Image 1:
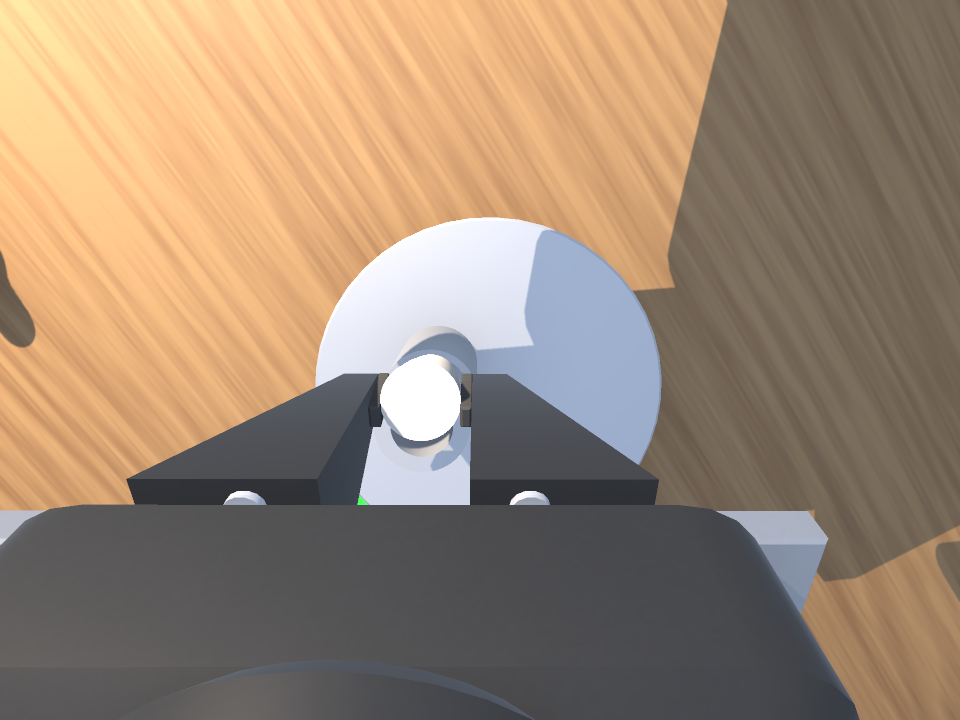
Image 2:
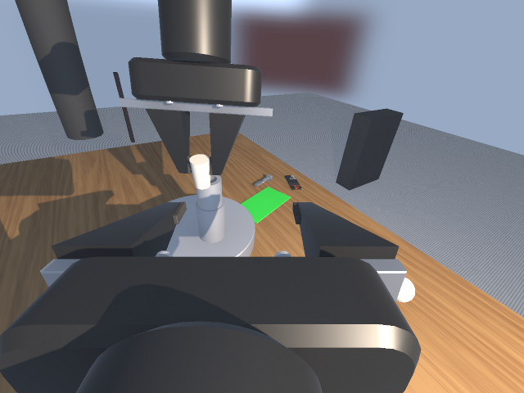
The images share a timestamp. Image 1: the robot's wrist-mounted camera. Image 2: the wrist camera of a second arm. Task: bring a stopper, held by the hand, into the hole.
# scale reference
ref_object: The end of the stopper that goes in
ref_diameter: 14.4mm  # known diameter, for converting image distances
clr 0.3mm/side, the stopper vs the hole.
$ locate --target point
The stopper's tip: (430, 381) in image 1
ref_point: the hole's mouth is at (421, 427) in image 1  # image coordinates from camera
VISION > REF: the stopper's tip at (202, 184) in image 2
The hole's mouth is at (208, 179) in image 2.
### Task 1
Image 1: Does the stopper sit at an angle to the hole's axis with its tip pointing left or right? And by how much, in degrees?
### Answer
Right, 2°

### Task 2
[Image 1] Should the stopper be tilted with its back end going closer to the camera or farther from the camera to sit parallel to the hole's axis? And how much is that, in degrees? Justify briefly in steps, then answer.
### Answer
Tip at (430, 381)
20 mm back along its center line: (422, 396)
If it were straight, that would be at (423, 408)
The difference has a component of 10.6 px closer to the camera
At about 4.83 px/mm, that's 10.6 / 4.83 = 2.2 mm
Its back end leans asin(2.2 / 20) = 6° that way, so its tip points farther from the camera
=> Farther, 6°

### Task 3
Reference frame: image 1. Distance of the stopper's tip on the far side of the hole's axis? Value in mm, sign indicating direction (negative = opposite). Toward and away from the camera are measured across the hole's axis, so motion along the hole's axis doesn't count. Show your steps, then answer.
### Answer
Image 1: tip at (430, 381), hole at (421, 427)
Image 2: tip at (202, 184), hole at (208, 179)
Let g be the gap along the axis, d the offset away from image 1's camera, and s the offset to the right in image 1
s ≈ -0.8 mm
In image 1 it looks -10.7 mm out along the axis: 0.35 g + 0.94 d + 0.01 s = -10.7
In image 2 it looks -4.5 mm out along the axis: 0.87 g + 0.43 d + 0.24 s = -4.5
Solving: g = 0.8 mm, d = -11.7 mm
=> -11.7
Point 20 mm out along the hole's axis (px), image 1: (412, 460)
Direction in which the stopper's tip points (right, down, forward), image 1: [-0.01, -0.11, 0.99]
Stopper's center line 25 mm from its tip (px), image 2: (199, 159)
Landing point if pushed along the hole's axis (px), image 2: (202, 185)
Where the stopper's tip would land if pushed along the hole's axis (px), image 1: (431, 380)

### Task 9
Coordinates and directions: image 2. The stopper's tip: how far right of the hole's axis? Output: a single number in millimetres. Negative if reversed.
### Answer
-5.2

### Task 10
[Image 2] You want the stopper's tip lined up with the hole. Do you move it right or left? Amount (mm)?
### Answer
Right, 5.2 mm
